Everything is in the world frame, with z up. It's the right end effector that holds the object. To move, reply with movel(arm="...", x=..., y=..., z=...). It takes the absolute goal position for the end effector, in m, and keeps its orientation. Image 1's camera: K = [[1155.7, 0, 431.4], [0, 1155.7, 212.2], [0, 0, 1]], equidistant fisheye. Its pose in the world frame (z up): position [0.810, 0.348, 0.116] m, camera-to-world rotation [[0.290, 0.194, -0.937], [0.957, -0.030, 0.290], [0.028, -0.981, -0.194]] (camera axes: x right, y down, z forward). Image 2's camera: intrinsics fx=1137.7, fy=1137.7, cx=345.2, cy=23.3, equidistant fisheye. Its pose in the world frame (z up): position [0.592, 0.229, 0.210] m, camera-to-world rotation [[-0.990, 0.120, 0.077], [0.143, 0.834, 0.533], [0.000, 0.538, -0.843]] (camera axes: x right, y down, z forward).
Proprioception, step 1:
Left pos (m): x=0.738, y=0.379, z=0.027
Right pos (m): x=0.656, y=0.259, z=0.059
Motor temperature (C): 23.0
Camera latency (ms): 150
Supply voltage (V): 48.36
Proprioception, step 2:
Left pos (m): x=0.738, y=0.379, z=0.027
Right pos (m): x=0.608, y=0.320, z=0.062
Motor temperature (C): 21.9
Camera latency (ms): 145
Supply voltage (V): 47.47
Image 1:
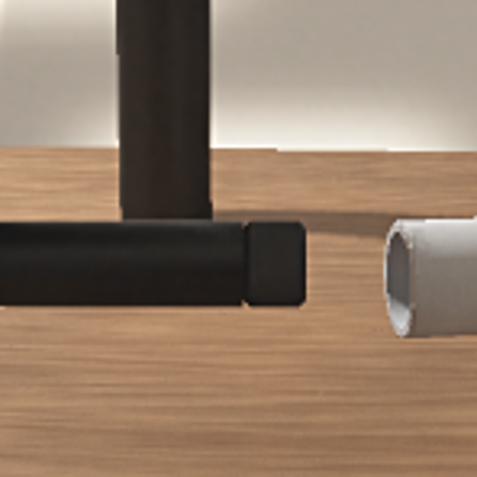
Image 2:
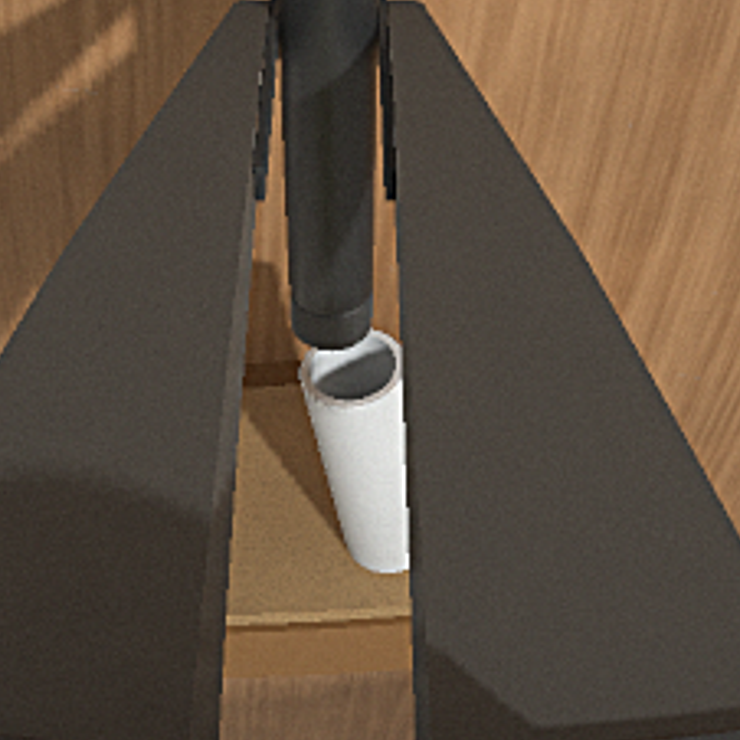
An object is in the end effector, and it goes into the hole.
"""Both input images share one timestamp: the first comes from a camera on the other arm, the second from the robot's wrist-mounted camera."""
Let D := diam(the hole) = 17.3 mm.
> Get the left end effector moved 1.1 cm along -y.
movel(arm="left", x=0.738, y=0.368, z=0.027)
